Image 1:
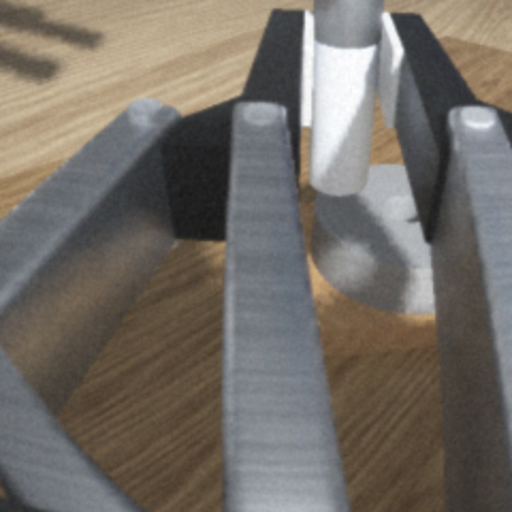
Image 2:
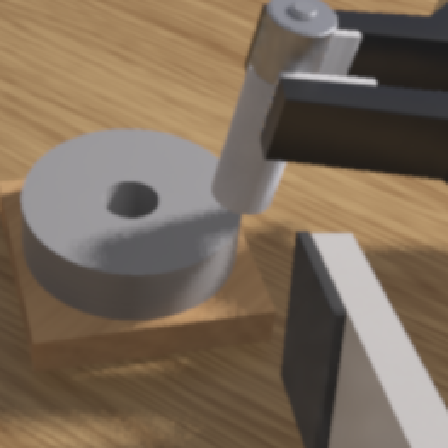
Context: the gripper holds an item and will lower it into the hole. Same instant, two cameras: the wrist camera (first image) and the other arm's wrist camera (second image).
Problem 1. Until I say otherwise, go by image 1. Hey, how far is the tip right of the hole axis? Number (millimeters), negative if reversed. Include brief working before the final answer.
Tip at (337, 178), hole at (407, 208)
Gap along the axis ≈ 22.2 mm
Pushed straight in, it lands at (328, 251)
Its miss has a component of 69.9 px left
Scale that way ≈ 3.6 px/mm
Offset = 69.9 / 3.6 = 19.4 mm
=> -19.4
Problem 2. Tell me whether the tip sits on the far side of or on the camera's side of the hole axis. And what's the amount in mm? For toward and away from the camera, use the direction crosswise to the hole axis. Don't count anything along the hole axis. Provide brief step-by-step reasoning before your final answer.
Image 1: tip at (337, 178), hole at (407, 208)
Image 2: tip at (240, 194), hole at (130, 199)
Let g be the gap along the axis, d the offset away from image 1's camera, and s the offset to the right in image 1
s ≈ -19.4 mm
In image 1 it looks 4.2 mm out along the axis: 0.85 g + 0.52 d + 0.04 s = 4.2
In image 2 it looks 25.2 mm across the axis (right is positive): -1.0 d + 0.08 s = 25.2
Solving: g = 22.2 mm, d = -26.8 mm
=> camera's side, 26.8 mm
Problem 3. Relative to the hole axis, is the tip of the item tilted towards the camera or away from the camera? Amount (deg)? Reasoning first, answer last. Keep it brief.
Tip at (337, 178)
30 mm back along its center line: (345, 64)
If it were straight, that would be at (351, 58)
The difference has a component of 5.8 px towards the camera
At about 1.41 px/mm, that's 5.8 / 1.41 = 4.1 mm
Its back end leans asin(4.1 / 30) = 8° that way, so its tip points away from the camera
=> away, 8°
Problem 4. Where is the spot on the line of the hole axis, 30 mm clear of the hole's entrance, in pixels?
(423, 117)
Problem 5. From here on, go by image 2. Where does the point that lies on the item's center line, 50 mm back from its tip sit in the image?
(302, 12)
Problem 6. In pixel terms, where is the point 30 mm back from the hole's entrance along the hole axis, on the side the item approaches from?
(136, 104)
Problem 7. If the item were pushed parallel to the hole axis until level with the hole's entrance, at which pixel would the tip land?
(230, 263)
